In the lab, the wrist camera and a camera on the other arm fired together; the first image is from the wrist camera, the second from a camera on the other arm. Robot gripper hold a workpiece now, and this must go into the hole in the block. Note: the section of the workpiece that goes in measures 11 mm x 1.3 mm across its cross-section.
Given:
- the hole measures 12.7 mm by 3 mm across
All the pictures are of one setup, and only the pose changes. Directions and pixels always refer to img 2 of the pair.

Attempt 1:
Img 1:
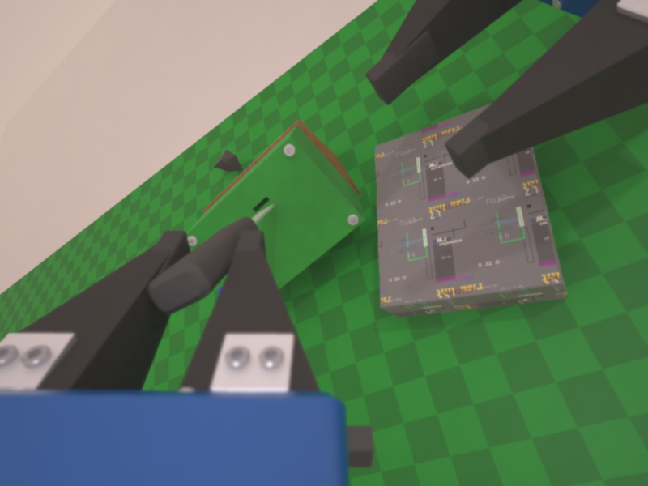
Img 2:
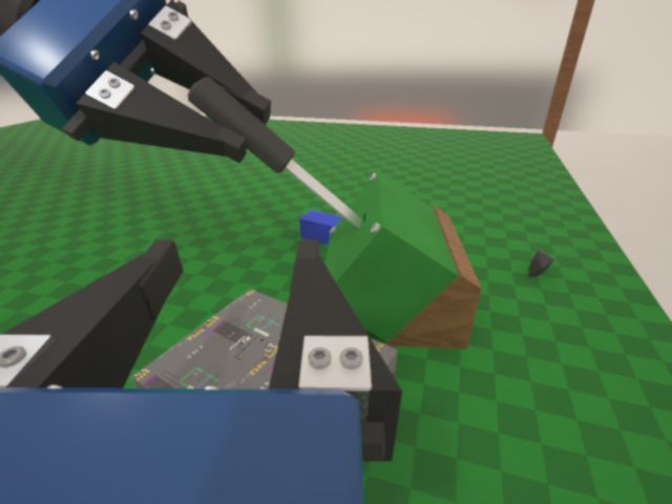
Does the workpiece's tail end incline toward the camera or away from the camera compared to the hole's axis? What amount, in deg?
toward, 3 degrees

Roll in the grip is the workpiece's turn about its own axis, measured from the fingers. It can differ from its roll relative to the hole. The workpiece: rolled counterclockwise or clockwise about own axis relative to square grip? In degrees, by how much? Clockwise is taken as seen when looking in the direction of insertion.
counterclockwise, 29 degrees

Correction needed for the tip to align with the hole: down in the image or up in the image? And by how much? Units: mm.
up, 5.3 mm

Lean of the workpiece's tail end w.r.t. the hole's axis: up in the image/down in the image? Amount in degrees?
up, 7 degrees

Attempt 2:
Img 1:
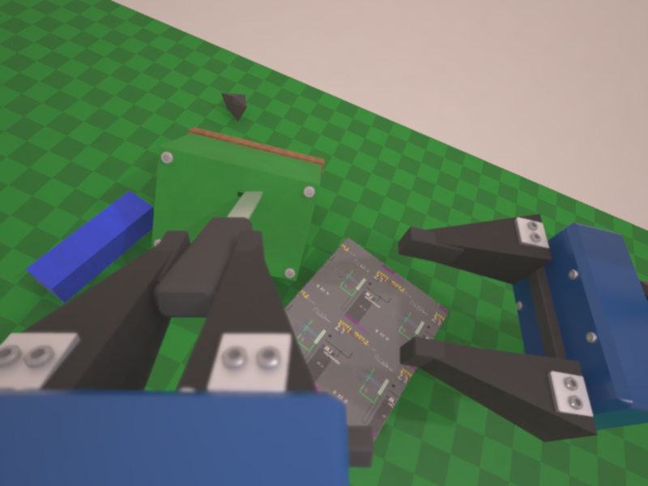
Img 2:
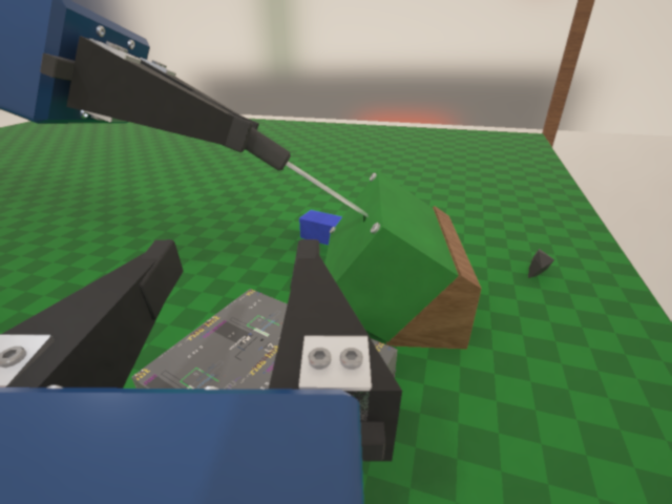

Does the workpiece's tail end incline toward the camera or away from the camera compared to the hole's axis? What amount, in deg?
0 degrees

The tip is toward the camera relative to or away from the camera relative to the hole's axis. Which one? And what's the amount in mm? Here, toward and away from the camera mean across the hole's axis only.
toward, 4.8 mm

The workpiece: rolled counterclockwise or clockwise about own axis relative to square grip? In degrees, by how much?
0 degrees

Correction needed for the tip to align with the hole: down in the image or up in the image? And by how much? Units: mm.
down, 2.4 mm

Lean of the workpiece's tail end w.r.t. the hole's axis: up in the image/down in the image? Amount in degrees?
0 degrees

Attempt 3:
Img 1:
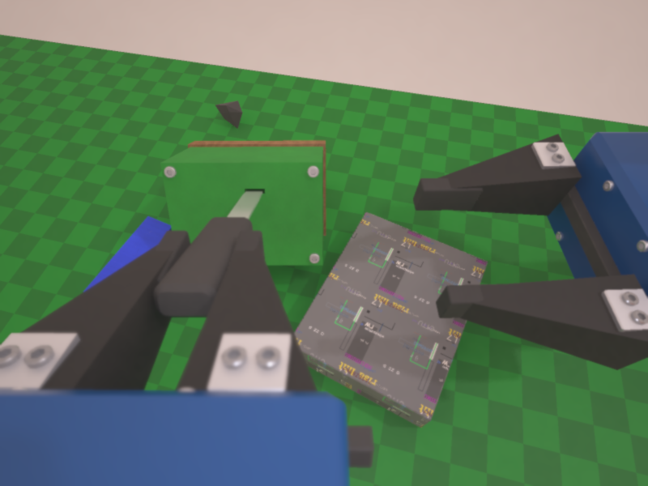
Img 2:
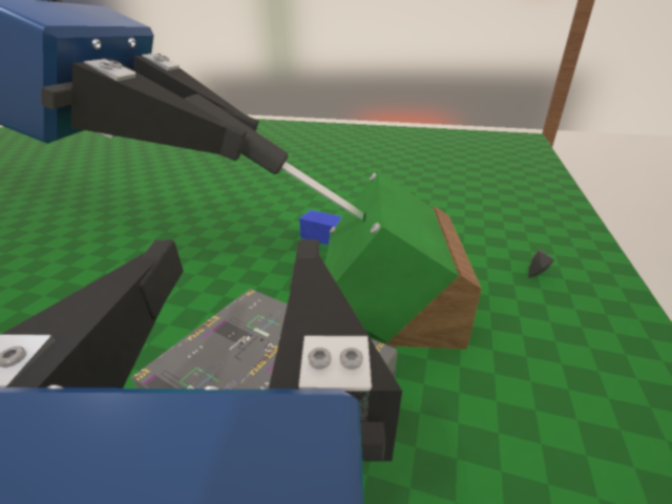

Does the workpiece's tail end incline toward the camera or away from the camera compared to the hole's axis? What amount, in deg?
0 degrees

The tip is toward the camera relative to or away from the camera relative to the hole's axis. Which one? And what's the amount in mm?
0.0 mm

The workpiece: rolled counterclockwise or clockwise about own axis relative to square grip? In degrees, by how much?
0 degrees

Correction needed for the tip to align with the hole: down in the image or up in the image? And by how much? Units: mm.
0.0 mm

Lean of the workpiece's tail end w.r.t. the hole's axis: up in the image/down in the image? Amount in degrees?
0 degrees

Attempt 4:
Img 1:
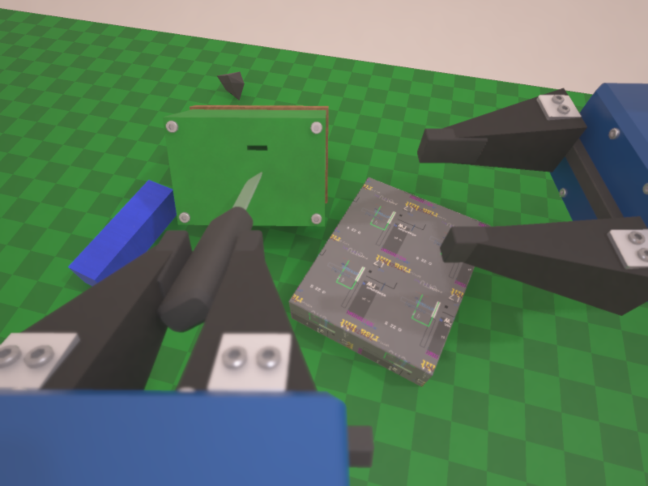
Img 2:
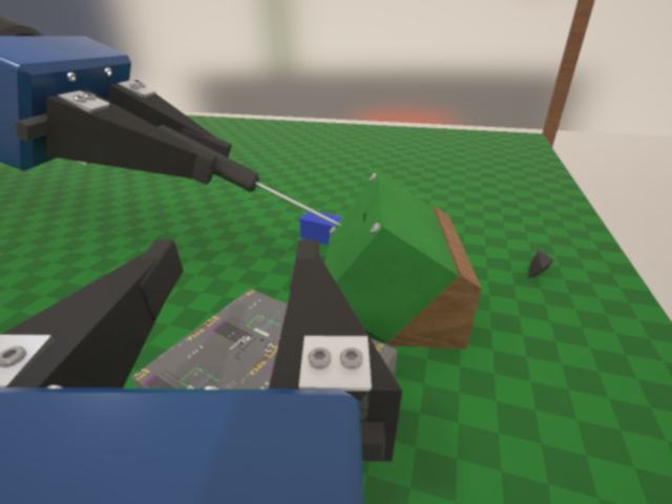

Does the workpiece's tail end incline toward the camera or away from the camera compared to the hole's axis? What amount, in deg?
away, 3 degrees

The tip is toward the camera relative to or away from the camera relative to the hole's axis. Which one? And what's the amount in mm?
away, 6.4 mm

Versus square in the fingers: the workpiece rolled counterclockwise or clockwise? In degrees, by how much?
counterclockwise, 32 degrees

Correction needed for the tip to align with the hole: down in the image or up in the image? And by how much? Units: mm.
up, 13.9 mm

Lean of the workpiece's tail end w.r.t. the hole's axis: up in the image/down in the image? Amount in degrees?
down, 6 degrees

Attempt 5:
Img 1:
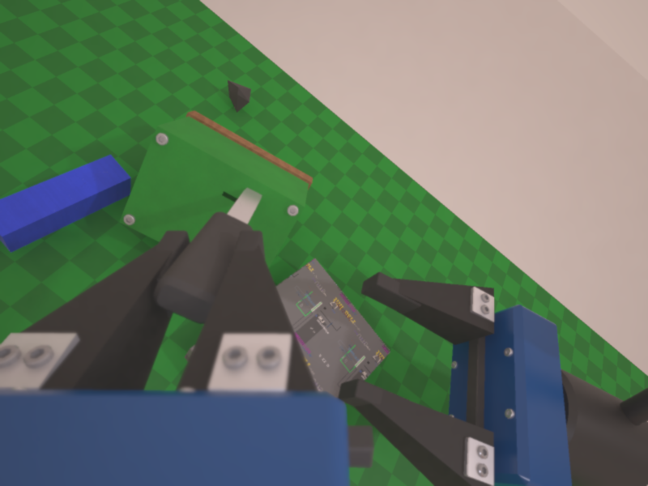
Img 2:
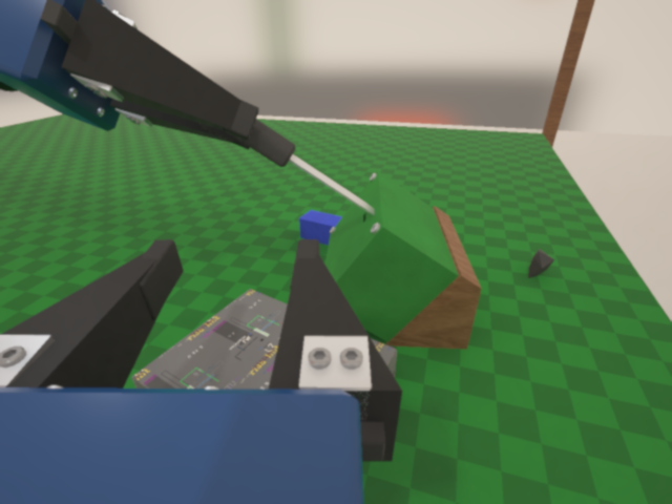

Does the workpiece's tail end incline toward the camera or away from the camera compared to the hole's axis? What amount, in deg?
0 degrees

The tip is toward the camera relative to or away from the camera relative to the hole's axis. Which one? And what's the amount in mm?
toward, 13.5 mm

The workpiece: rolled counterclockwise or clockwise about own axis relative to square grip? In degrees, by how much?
clockwise, 29 degrees

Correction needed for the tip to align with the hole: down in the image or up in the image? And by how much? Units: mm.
down, 6.5 mm

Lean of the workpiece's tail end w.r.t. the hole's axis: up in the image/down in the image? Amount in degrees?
0 degrees
